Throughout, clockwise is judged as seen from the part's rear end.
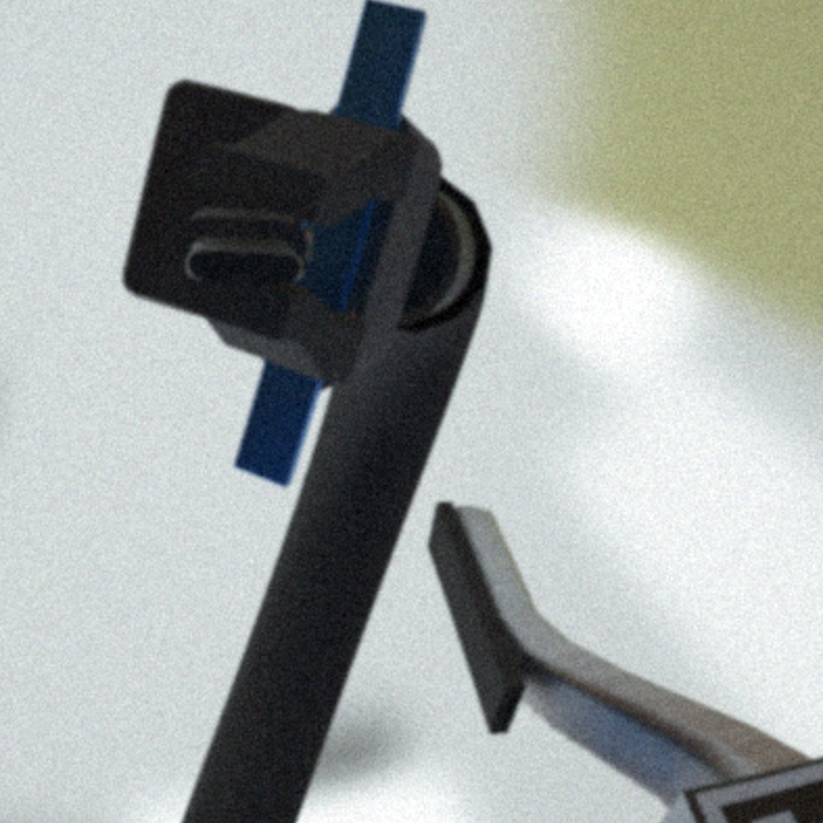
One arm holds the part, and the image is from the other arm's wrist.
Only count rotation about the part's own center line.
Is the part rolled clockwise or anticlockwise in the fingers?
Clockwise
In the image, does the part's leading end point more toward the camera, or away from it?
Toward
